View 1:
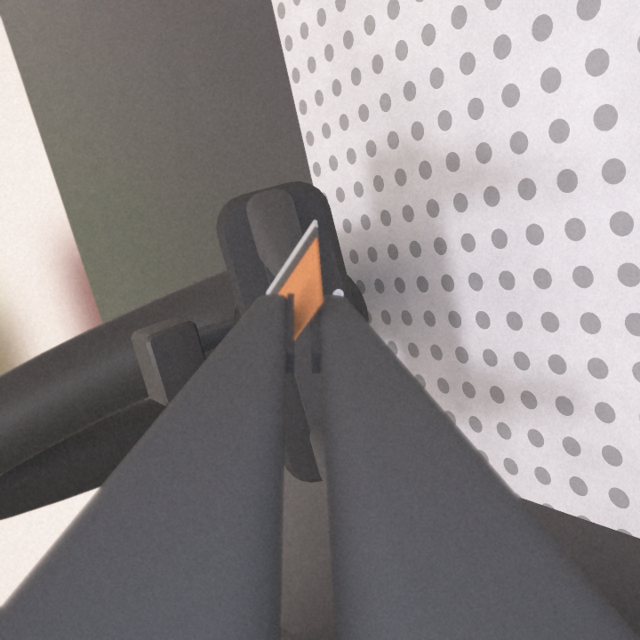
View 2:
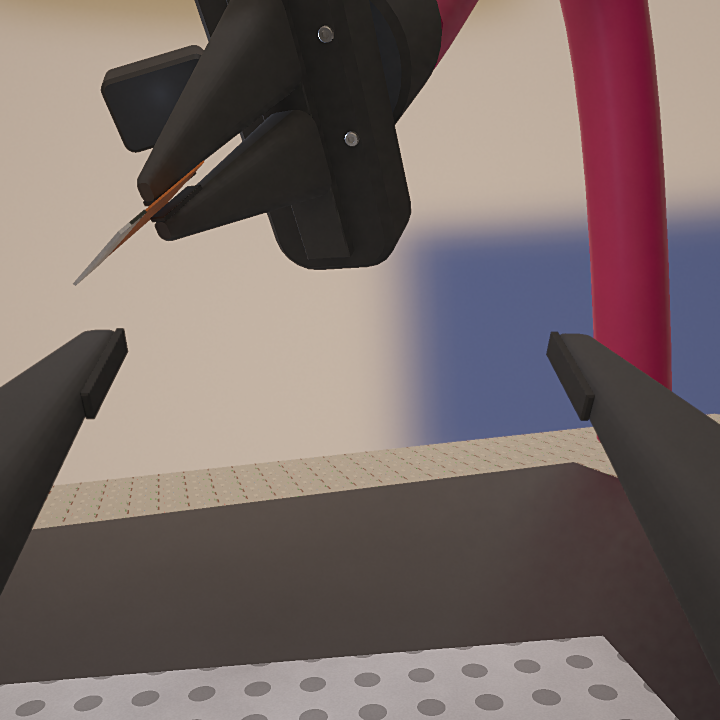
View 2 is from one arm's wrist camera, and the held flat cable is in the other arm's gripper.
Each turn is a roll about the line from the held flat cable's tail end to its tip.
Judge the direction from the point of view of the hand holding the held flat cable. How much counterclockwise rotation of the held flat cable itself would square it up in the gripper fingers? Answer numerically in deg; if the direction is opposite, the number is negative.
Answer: 31
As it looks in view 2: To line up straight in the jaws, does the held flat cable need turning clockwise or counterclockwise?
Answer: clockwise
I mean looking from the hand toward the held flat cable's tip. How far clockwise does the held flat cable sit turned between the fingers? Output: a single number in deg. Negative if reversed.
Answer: 31
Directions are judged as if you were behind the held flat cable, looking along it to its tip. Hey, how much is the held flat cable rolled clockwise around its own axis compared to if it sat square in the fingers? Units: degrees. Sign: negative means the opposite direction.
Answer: 31
